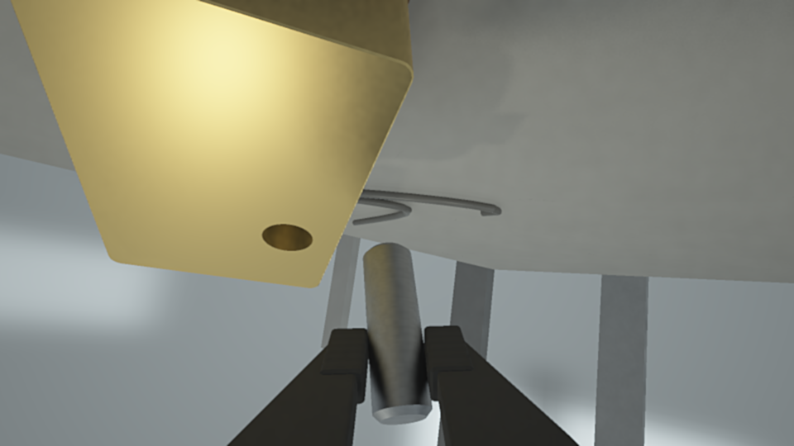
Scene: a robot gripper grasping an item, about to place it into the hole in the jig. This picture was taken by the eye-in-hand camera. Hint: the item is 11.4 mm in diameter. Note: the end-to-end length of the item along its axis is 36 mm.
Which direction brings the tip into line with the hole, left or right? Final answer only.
Left
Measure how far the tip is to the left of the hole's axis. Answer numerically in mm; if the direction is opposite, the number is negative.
-23.4
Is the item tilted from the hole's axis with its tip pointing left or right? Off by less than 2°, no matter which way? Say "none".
Left
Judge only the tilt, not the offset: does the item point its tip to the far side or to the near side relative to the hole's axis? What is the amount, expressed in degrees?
Far side, 1°
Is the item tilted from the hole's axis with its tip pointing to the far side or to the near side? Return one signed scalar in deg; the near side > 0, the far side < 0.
-1
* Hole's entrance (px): [287, 238]
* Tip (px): [386, 252]
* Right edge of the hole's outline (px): [312, 239]
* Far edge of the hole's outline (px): [289, 251]
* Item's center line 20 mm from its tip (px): [394, 334]
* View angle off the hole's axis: 58°
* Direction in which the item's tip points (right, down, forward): [-0.10, -0.81, 0.58]
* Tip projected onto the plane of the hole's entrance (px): [386, 238]
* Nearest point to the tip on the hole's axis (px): [285, 252]
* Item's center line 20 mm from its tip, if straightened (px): [387, 334]
